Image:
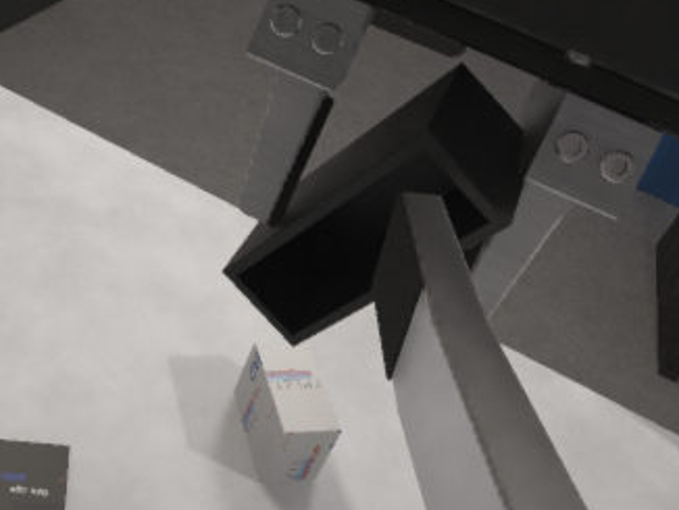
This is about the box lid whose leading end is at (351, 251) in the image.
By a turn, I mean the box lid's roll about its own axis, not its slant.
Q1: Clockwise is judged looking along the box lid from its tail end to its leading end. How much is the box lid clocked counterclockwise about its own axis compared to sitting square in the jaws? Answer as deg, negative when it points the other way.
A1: 24
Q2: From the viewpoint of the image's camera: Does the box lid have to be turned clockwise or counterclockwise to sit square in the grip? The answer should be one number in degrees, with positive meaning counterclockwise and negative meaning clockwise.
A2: 24
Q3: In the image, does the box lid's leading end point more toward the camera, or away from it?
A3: Toward
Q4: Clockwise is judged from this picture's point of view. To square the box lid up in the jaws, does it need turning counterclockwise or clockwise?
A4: Counterclockwise
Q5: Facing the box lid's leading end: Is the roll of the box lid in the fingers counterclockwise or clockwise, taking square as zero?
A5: Clockwise
